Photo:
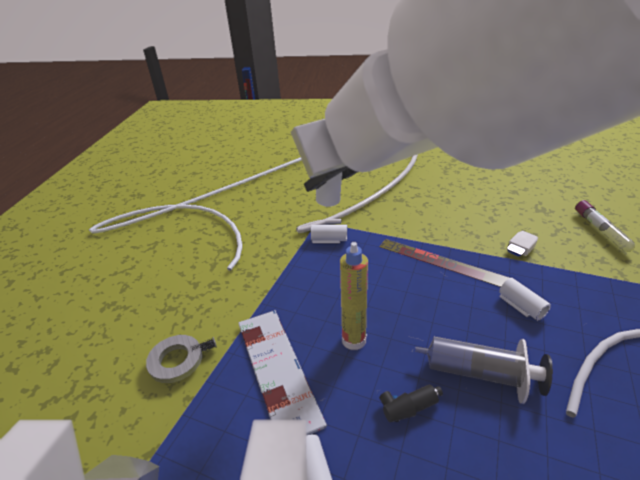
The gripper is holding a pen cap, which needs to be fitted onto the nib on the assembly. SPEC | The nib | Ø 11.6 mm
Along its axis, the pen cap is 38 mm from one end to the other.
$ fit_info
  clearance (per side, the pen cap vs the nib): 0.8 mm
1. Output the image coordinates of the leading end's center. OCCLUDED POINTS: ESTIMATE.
[328, 199]
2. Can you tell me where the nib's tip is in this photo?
[353, 243]
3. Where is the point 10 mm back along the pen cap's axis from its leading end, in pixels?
[328, 187]
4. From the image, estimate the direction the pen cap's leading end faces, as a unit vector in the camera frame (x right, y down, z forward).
[-0.02, 0.75, 0.66]
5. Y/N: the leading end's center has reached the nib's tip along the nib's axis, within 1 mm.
no
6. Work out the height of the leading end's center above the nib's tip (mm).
21
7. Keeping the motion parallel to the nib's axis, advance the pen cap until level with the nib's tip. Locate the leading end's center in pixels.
[329, 223]
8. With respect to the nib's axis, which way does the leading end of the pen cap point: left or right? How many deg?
4.0° left
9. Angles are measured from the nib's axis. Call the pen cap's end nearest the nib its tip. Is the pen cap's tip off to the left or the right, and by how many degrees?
The left, 4.0°
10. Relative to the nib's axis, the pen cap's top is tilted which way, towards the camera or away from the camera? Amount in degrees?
4.4° towards
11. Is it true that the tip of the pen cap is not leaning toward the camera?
Yes
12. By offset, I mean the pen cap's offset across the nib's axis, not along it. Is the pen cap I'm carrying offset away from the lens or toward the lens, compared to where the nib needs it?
It's offset away from the lens.
